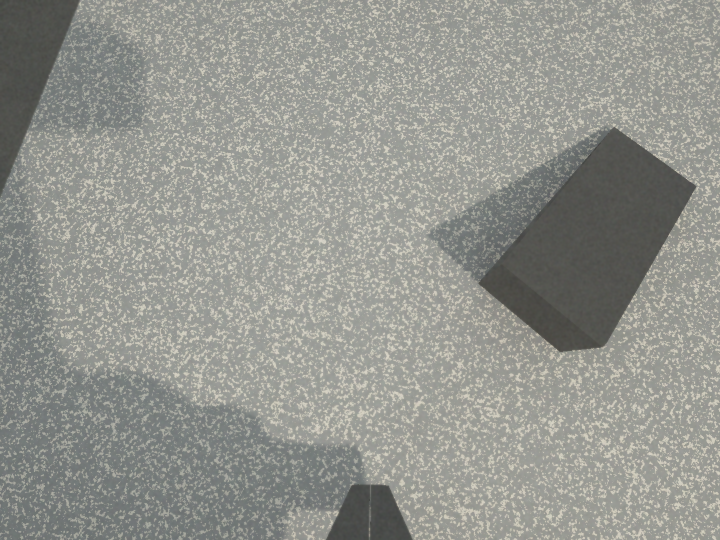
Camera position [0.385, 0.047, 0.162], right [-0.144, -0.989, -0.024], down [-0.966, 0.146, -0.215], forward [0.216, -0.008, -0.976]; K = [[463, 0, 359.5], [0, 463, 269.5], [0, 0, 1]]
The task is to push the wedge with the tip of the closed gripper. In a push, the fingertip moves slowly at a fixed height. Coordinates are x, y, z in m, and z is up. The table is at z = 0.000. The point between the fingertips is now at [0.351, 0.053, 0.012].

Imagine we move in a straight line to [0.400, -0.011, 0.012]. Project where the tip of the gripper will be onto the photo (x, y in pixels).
[541, 298]

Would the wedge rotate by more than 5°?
No.
